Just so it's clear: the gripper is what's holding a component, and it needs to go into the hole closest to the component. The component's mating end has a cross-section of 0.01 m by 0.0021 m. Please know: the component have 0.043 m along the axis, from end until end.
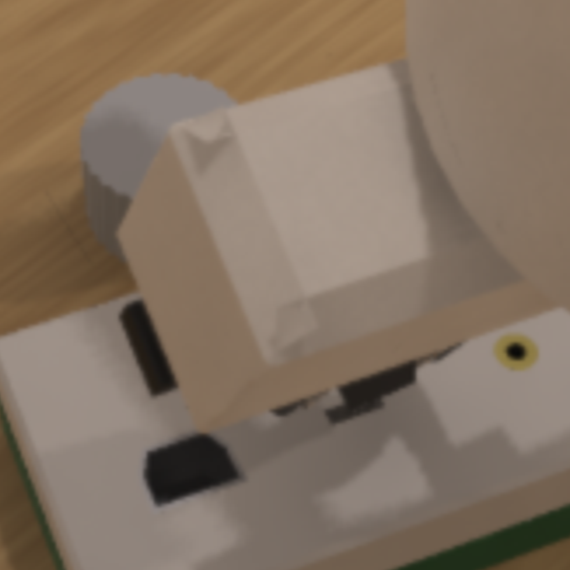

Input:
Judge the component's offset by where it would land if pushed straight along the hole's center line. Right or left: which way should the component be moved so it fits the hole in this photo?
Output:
left
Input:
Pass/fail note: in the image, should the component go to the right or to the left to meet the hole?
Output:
To the left
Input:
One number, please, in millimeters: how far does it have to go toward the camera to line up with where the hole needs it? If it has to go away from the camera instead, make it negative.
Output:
+2 mm
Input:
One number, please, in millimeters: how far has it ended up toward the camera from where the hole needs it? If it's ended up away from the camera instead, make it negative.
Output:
-2 mm
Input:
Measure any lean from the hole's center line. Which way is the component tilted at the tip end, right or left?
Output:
Right
